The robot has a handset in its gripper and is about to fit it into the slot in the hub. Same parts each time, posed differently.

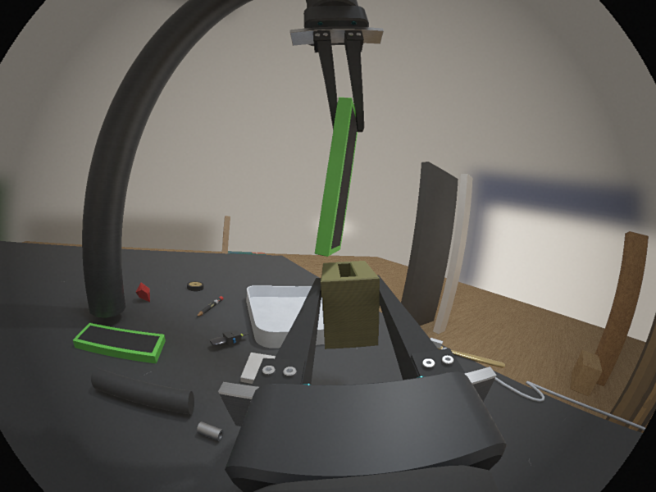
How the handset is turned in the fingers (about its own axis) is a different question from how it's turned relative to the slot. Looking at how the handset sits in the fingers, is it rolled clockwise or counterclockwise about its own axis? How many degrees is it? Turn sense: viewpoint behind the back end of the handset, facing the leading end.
13 deg clockwise

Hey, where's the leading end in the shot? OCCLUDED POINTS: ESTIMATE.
[328, 252]

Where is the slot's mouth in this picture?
[346, 268]

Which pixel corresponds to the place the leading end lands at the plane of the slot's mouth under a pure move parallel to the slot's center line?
[329, 267]

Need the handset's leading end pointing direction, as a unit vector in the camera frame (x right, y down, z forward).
[-0.15, 0.98, 0.12]

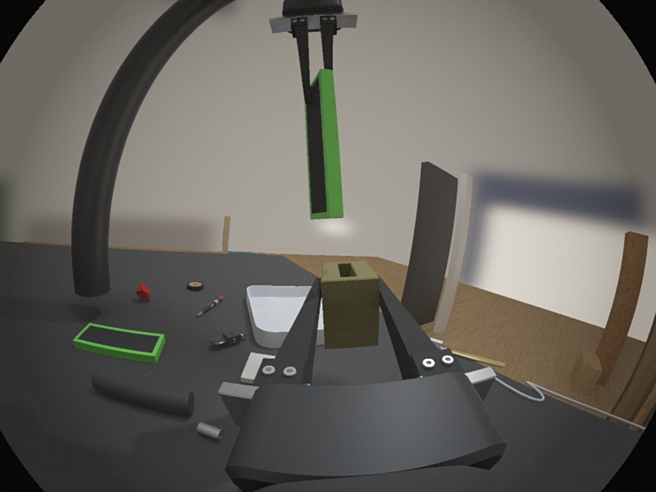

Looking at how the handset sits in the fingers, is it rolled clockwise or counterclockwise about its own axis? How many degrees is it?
21 deg counterclockwise

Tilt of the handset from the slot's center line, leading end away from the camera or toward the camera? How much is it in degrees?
0 deg

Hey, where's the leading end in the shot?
[325, 218]

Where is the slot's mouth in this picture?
[346, 268]

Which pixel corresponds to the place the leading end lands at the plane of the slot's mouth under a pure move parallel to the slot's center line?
[327, 267]

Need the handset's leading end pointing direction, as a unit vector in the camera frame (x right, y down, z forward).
[0.06, 0.99, 0.12]

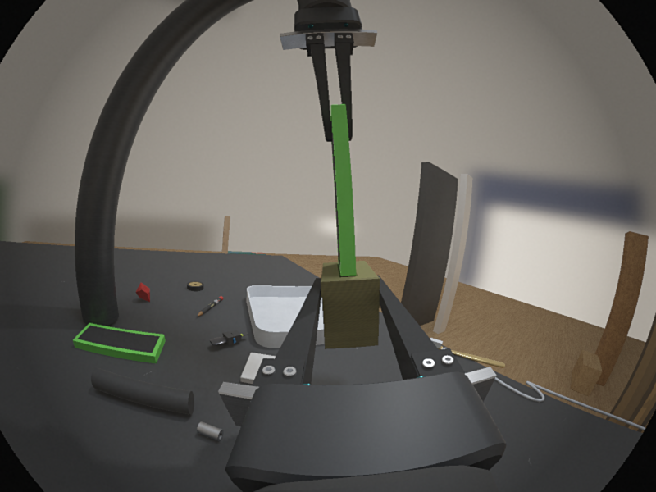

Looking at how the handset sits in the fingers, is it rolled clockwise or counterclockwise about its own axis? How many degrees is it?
0 deg

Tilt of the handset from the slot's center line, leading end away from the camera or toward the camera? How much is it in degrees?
0 deg

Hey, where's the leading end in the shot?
[346, 268]

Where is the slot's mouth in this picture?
[346, 268]

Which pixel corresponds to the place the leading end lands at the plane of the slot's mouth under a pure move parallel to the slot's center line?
[346, 268]

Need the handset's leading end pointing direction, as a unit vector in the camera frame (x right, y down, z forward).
[0.06, 0.99, 0.12]

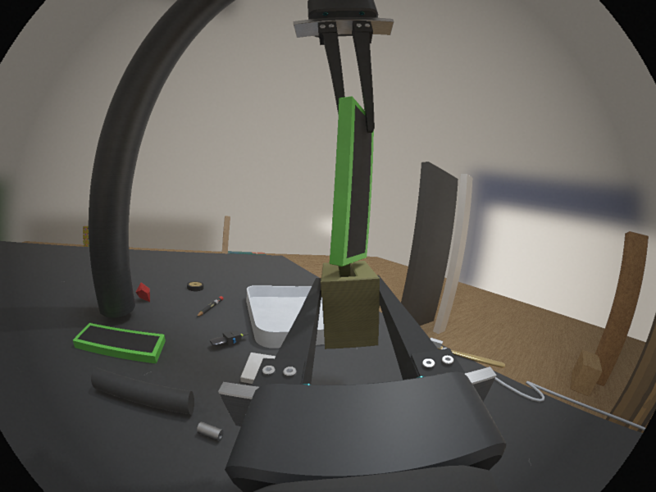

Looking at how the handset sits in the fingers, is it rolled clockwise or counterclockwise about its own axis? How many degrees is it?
26 deg clockwise

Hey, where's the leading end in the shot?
[350, 260]

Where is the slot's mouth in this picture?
[346, 268]

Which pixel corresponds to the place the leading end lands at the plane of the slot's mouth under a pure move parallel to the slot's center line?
[350, 268]

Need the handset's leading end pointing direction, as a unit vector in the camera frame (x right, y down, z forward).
[-0.06, 0.99, 0.13]
